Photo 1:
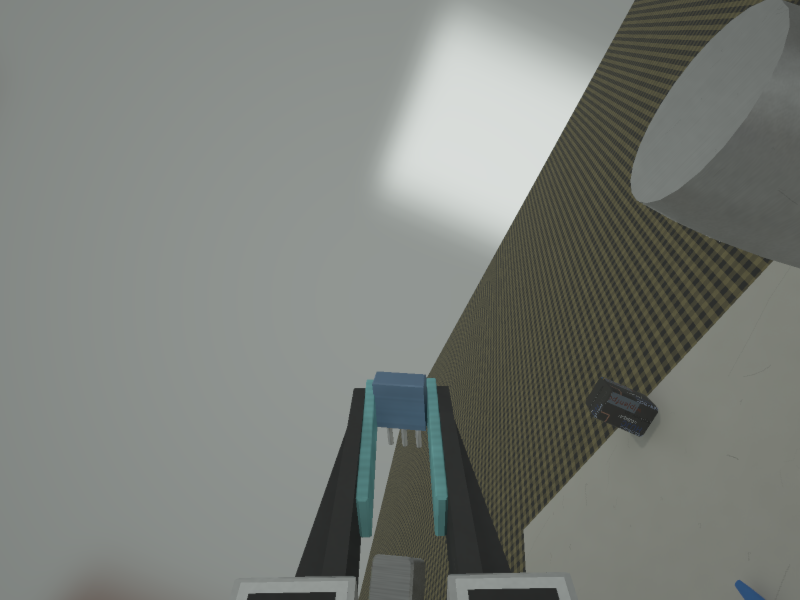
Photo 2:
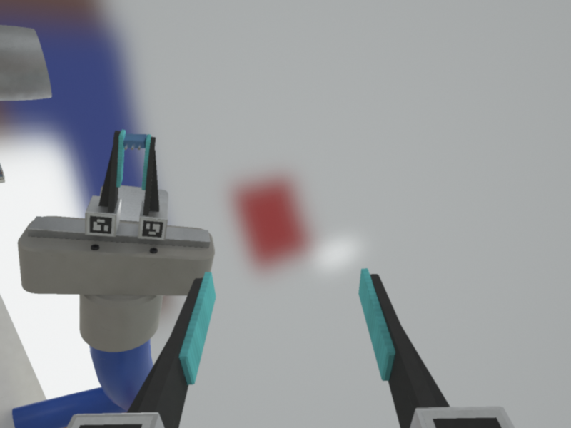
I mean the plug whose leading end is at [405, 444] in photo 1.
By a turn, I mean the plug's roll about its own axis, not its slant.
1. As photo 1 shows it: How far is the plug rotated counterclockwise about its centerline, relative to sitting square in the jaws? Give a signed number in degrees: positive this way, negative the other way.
-11
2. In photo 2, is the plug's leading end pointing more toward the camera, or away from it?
Toward
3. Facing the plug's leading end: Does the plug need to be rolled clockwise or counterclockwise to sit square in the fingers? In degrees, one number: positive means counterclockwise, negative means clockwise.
-11
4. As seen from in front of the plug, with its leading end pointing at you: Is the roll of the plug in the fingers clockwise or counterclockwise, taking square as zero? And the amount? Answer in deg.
Counterclockwise, 11°
